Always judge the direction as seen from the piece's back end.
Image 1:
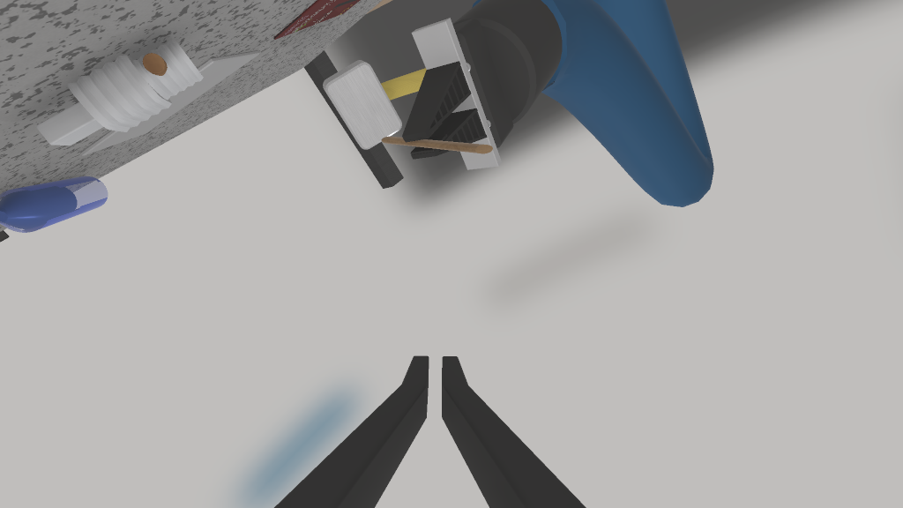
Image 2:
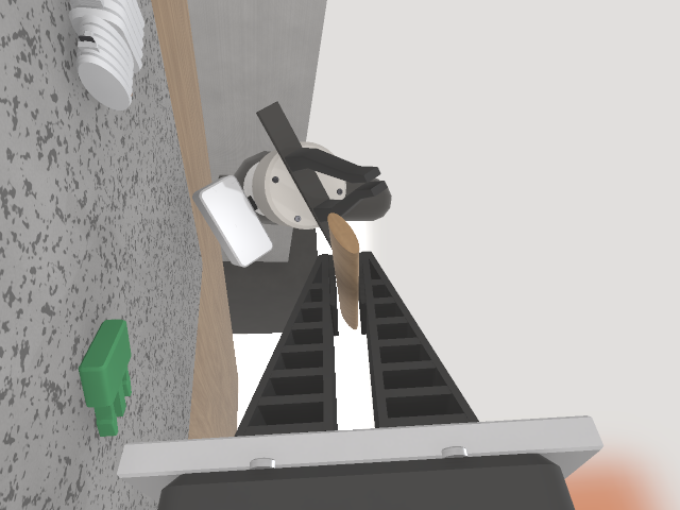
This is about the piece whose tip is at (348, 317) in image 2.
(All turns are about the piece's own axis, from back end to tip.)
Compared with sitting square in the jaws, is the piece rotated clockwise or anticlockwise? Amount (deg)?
Anticlockwise, 29°

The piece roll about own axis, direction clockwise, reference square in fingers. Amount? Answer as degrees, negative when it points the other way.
-29
